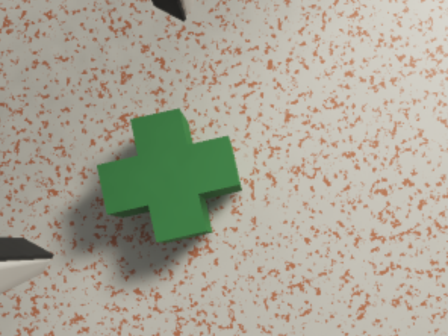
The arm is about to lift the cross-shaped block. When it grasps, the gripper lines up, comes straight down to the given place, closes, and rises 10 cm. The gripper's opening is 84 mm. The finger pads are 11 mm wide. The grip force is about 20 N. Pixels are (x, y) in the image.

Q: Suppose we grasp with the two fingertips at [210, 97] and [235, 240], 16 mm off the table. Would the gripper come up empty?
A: No.
